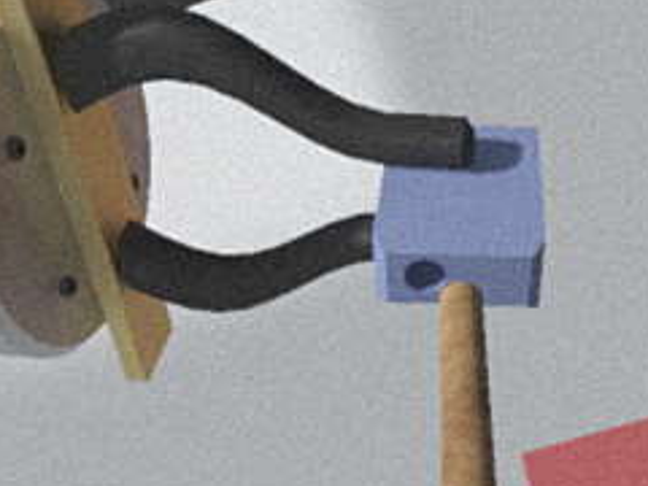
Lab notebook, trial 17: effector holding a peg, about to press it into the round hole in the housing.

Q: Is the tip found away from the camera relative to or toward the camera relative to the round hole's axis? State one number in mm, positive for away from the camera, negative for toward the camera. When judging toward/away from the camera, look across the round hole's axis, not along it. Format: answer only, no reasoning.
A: -6.7
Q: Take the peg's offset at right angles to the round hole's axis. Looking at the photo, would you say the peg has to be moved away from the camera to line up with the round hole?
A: Yes
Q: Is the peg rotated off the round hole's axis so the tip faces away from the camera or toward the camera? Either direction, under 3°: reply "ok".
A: away
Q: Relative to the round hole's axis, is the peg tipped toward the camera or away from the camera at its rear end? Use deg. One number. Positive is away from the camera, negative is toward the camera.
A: -5
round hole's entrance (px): x=425, y=276
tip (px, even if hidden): x=461, y=297
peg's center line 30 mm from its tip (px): x=466, y=427
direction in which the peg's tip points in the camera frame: [-0.01, -0.61, 0.79]
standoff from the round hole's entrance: 12.2 mm
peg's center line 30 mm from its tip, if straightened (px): x=455, y=440
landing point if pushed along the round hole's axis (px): x=463, y=250
